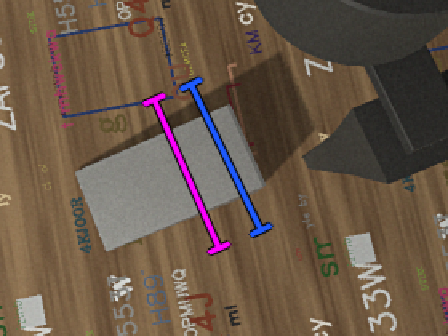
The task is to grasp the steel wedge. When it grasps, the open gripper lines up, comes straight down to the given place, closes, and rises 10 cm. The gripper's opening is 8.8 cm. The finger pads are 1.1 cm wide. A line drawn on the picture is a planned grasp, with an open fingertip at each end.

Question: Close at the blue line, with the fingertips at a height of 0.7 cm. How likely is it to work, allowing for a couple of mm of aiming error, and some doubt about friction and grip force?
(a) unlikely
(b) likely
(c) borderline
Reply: b
